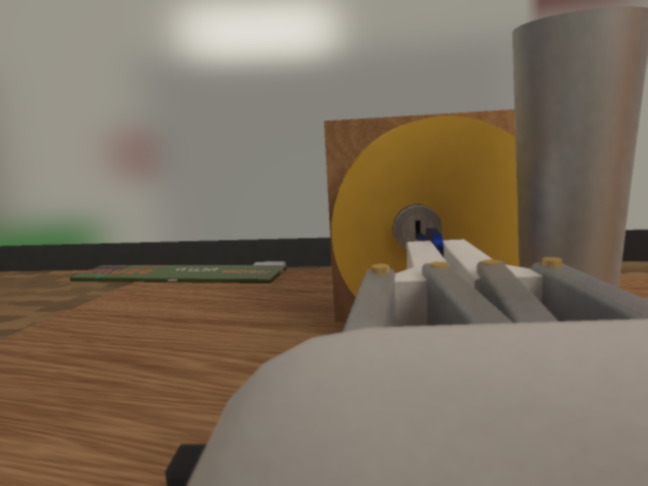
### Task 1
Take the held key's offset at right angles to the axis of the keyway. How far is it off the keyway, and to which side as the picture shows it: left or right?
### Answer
1.1 mm to the left

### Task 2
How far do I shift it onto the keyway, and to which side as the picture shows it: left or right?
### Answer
1.1 mm to the right

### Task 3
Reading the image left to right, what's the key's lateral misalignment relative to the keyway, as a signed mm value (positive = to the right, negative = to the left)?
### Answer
-1.1 mm

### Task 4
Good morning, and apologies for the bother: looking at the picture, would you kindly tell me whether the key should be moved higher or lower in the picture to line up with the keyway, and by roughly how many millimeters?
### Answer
Higher, by 1.3 mm
